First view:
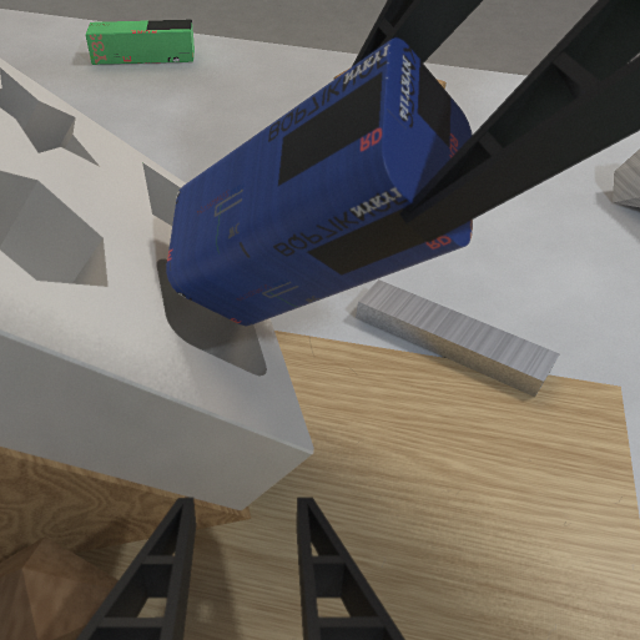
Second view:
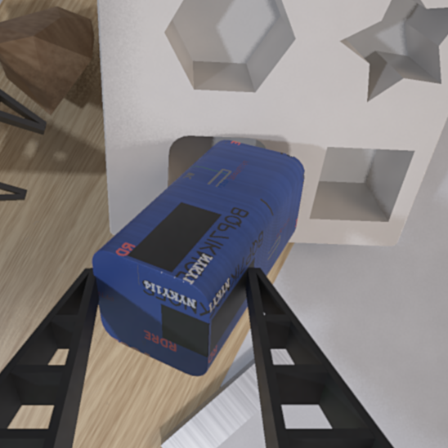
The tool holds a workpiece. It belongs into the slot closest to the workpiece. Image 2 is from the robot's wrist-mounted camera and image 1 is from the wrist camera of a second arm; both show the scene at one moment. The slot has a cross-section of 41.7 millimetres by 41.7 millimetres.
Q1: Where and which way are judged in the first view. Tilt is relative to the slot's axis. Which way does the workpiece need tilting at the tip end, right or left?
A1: Right
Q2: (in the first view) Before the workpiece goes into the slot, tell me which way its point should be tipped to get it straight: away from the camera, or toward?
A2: Toward
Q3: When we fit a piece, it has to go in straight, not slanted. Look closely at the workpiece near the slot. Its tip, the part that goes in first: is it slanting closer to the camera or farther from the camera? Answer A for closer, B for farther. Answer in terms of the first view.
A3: B
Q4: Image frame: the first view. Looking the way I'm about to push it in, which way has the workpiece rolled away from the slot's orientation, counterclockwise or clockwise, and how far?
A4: Counterclockwise, 3.0°.
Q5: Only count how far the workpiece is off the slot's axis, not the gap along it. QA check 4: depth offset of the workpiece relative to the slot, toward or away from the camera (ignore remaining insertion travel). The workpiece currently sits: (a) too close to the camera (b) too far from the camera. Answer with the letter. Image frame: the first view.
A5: b
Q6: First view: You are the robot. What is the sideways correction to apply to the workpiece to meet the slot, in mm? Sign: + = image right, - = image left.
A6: +11 mm
